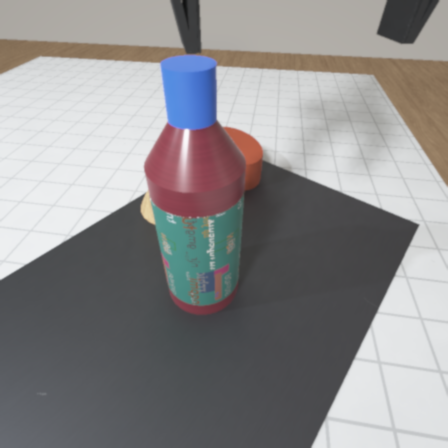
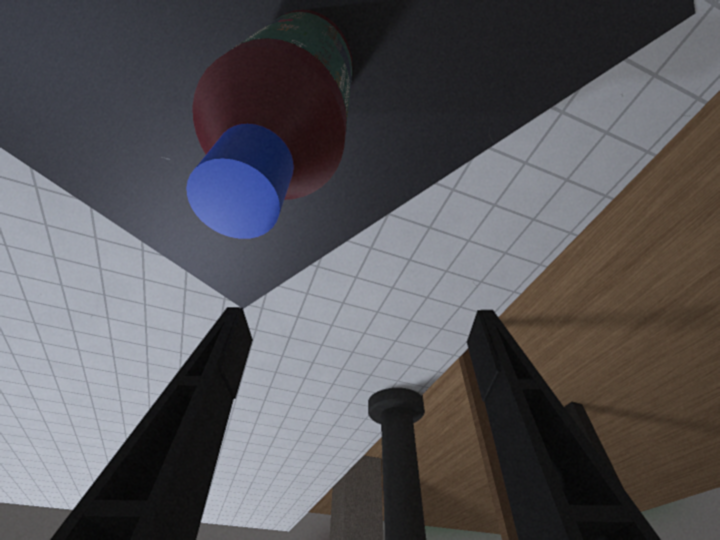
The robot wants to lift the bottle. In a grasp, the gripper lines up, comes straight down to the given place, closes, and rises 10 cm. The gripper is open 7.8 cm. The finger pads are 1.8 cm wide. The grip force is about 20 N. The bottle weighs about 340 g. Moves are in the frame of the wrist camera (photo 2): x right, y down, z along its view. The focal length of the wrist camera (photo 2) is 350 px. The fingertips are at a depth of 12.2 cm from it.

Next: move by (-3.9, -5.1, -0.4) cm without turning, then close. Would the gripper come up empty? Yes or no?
No

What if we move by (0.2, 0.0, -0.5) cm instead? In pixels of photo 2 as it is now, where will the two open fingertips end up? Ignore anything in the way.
(248, 325) and (481, 327)

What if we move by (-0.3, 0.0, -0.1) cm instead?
(237, 324) and (462, 326)

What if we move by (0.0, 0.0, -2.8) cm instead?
(215, 340) and (504, 343)

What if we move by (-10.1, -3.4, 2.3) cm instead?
(23, 232) and (211, 234)
